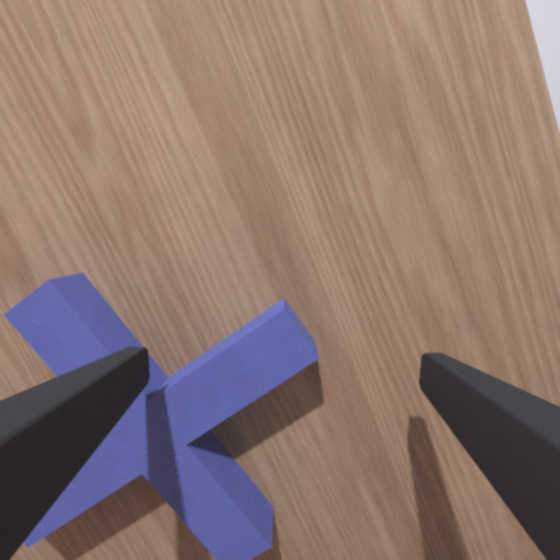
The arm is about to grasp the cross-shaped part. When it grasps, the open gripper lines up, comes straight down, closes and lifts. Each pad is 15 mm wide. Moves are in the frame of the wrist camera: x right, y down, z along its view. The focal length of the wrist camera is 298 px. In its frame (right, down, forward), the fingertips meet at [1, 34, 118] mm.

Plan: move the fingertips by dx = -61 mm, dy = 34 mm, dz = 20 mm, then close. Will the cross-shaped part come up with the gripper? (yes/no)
yes

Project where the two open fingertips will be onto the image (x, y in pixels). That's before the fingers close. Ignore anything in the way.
[37, 424] and [266, 429]

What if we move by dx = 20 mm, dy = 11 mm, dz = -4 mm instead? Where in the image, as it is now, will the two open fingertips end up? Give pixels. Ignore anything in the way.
[197, 394] and [478, 401]

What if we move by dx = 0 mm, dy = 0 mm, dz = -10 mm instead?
[136, 371] and [433, 378]
